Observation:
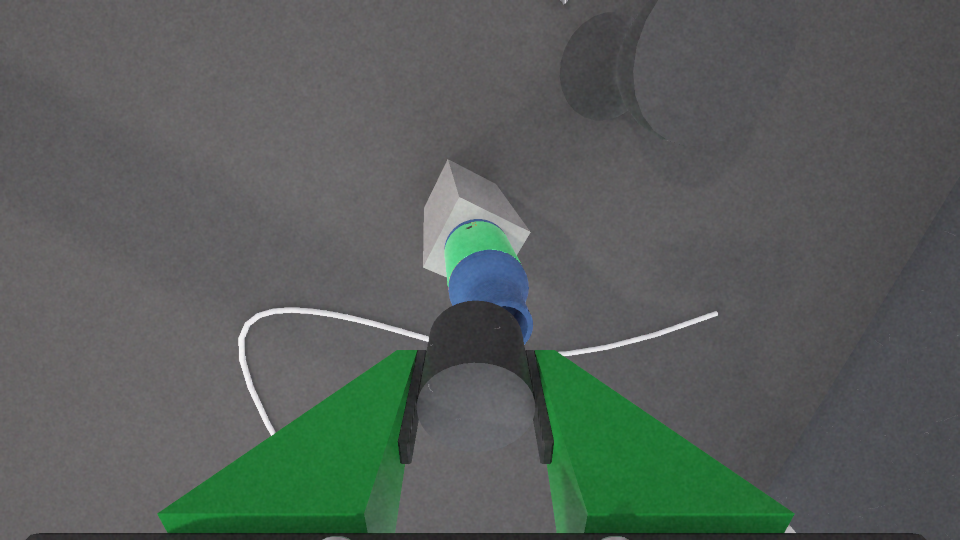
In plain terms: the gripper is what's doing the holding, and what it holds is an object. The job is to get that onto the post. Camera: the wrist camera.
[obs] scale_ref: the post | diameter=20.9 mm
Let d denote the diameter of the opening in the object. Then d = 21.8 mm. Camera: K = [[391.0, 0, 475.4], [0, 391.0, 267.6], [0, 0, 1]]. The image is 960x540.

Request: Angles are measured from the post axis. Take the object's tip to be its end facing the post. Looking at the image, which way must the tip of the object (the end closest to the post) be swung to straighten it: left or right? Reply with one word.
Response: left

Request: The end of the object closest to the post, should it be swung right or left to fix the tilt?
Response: It should be swung left.

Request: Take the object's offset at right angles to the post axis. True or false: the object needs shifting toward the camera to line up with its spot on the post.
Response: False

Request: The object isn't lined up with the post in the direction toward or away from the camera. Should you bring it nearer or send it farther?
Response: Farther

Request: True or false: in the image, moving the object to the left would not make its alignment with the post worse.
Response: False

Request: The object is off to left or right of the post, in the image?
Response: Left
